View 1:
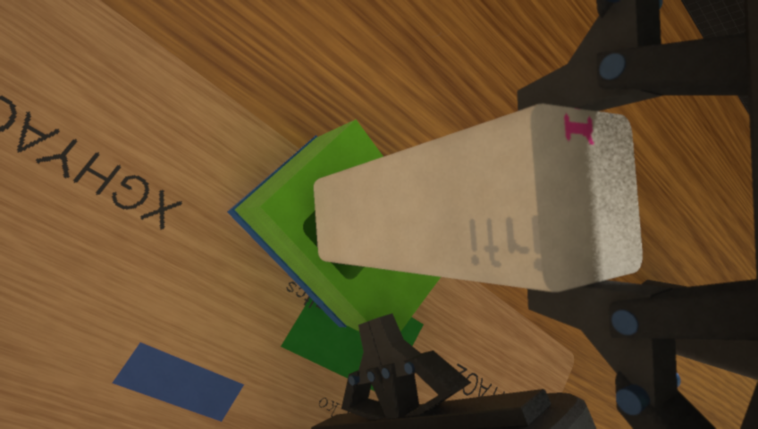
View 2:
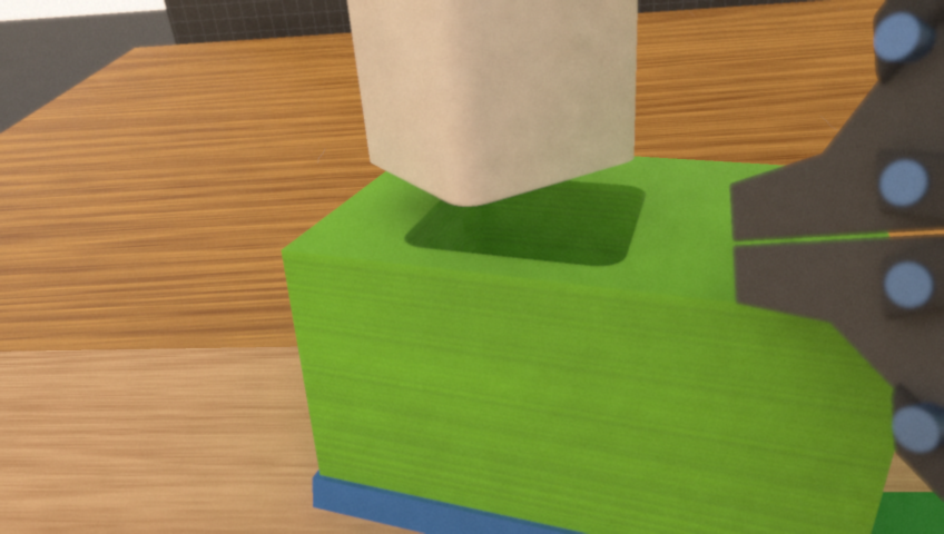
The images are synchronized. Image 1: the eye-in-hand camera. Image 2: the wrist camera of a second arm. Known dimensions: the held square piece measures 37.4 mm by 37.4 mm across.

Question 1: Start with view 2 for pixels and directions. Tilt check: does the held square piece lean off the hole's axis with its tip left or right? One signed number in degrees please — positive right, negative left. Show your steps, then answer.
Tip at [497, 158]
20 mm back along its center line: [490, 45]
If it were straight, that would be at [494, 45]
The difference has a component of 4.5 px left
At about 5.81 px/mm, that's 4.5 / 5.81 = 0.8 mm
Its tail end leans asin(0.8 / 20) = 2° that way, so its tip points right
Answer: +2
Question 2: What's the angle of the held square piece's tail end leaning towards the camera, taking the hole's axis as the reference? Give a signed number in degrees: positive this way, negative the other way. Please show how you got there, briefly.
If it were straight, the held square piece would be seen about 72° from end-on
It's seen about 73° from end-on
Its tail end leans 73 - 72 = 1° farther from the camera, so its tip points closer to the camera
Answer: -1
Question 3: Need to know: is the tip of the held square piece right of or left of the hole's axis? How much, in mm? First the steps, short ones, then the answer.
Tip at [497, 158], hole at [532, 213]
Gap along the axis ≈ 10.3 mm
Pushed straight in, it lands at [498, 210]
Its miss has a component of 33.5 px left
Scale that way ≈ 5.29 px/mm
Offset = 33.5 / 5.29 = 6.3 mm
Answer: 6.3 mm left
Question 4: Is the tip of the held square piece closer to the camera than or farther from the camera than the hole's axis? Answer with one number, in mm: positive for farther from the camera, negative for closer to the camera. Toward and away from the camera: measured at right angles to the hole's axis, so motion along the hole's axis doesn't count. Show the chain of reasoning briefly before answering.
View 2: tip at [497, 158], hole at [532, 213]
View 1: tip at [353, 217], hole at [351, 227]
Let g be the gap along the axis, d the offset away from view 2's camera, and s the offset to the right in view 2
s ≈ -6.3 mm
In view 2 it looks 10.2 mm out along the axis: 0.93 g + 0.37 d + 0.01 s = 10.2
In view 1 it looks -4.8 mm across the axis (down is positive): -0.87 d + 0.49 s = -4.8
Solving: g = 10.3 mm, d = 2.0 mm
Answer: +2.0
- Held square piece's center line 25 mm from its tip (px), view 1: [381, 215]
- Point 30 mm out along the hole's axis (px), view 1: [384, 228]
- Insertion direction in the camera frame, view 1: [-0.53, 0.02, 0.85]
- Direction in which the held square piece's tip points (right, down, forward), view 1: [-0.51, 0.05, 0.86]
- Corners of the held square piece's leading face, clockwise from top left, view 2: [363, 158], [520, 121], [644, 157], [463, 209]
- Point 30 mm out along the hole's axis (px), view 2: [531, 48]
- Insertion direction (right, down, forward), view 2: [0.04, 0.90, 0.44]
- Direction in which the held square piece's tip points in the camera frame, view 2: [0.07, 0.90, 0.43]
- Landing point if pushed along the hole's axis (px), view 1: [343, 217]
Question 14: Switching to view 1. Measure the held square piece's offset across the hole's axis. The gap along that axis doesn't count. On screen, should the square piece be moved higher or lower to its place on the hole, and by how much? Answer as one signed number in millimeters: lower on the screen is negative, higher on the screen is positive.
-4.9 mm
